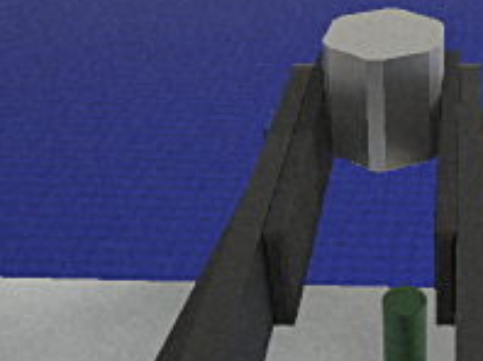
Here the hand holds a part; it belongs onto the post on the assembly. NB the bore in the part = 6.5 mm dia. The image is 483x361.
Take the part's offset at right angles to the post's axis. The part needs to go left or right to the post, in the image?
Right
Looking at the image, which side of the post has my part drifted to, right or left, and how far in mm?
Left, 1.7 mm
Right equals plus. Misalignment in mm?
-1.7 mm
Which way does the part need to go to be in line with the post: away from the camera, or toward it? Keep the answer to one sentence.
It needs to go away from the camera.
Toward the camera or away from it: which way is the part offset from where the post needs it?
Toward
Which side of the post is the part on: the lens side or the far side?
the lens side
